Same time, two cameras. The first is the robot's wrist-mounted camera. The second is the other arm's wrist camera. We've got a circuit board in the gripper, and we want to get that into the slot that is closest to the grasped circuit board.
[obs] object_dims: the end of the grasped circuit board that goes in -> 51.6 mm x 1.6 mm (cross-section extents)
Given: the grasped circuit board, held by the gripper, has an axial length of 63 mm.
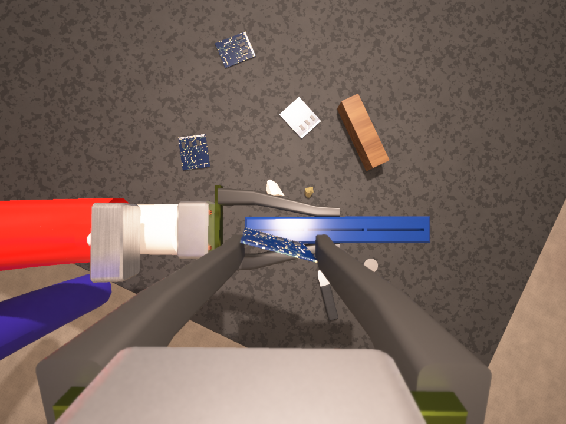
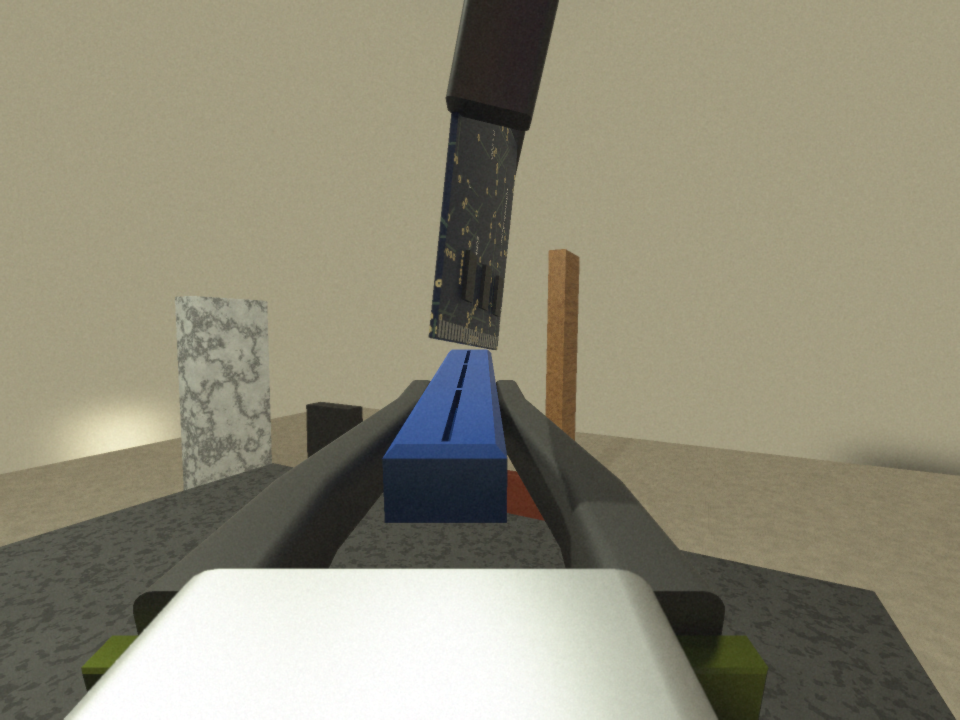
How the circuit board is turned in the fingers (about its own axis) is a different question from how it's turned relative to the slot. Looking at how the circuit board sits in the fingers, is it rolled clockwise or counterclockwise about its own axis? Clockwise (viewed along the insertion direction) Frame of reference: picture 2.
clockwise

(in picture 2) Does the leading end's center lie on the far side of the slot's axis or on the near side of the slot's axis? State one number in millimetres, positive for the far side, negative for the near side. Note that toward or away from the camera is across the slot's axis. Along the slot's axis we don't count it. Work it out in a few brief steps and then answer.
Leading end at [470, 345], slot at [453, 410]
Gap along the axis ≈ 17.4 mm
Pushed straight in, it lands at [470, 411]
Its miss has a component of 1.5 px to the near side
Scale that way ≈ 0.96 px/mm
Offset = 1.5 / 0.96 = 1.6 mm
Final answer: -1.6

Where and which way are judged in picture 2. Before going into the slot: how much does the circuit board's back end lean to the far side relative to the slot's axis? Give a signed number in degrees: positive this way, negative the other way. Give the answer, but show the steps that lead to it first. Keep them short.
If it were straight, the circuit board would be seen about 84° from end-on
It's seen about 92° from end-on
Its back end leans 92 - 84 = 8° to the far side, so its leading end points to the near side
Final answer: +8

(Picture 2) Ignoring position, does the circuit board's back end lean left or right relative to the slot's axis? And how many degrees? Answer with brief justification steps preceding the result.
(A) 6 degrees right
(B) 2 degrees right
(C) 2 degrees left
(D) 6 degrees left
Leading end at [470, 345]
50 mm back along its center line: [490, 150]
If it were straight, that would be at [469, 138]
The difference has a component of 22.0 px right
At about 4.03 px/mm, that's 22.0 / 4.03 = 5.5 mm
Its back end leans asin(5.5 / 50) = 6° that way, so its leading end points left
Final answer: A

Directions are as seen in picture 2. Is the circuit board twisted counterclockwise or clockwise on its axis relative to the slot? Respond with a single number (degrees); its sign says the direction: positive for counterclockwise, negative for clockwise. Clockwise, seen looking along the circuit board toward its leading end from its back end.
-16
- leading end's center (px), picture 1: [273, 235]
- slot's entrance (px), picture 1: [276, 230]
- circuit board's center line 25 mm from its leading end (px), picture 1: [275, 241]
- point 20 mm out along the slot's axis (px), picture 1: [275, 230]
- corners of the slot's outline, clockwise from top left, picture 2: [455, 390], [461, 390], [450, 441], [441, 441]
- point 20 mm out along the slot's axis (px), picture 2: [453, 334]
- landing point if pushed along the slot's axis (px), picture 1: [274, 234]

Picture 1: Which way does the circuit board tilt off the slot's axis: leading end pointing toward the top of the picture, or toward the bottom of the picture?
up

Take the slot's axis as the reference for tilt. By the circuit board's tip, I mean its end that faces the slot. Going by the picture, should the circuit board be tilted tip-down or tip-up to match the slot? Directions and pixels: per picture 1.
tip-down
